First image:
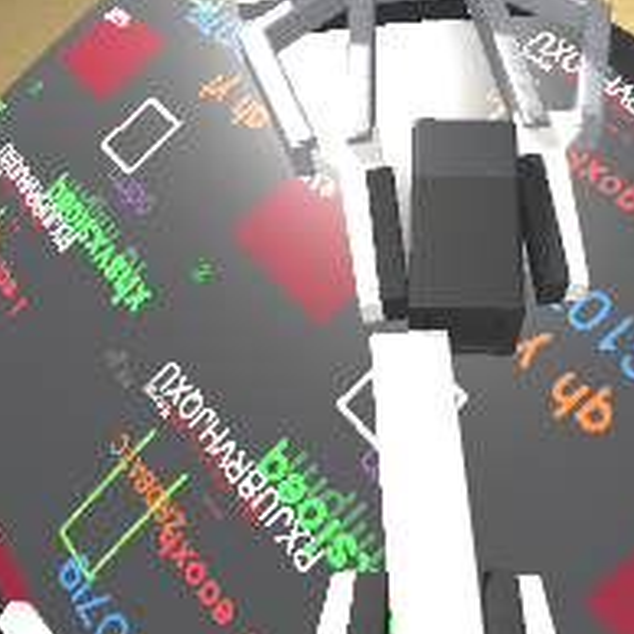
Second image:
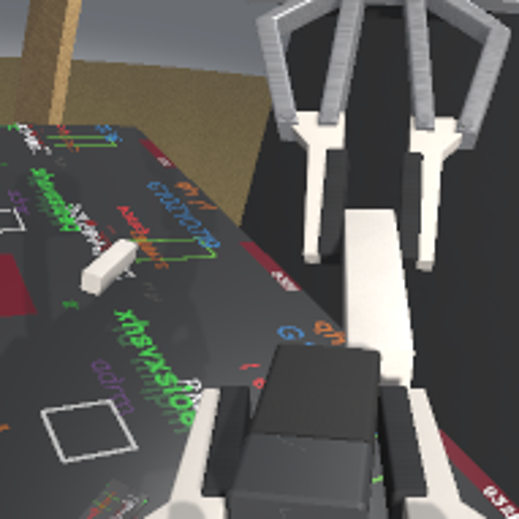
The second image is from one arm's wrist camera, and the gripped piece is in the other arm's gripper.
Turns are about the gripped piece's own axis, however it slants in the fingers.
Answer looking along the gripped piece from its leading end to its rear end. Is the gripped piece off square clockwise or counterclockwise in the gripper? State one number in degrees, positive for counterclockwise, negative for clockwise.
-1
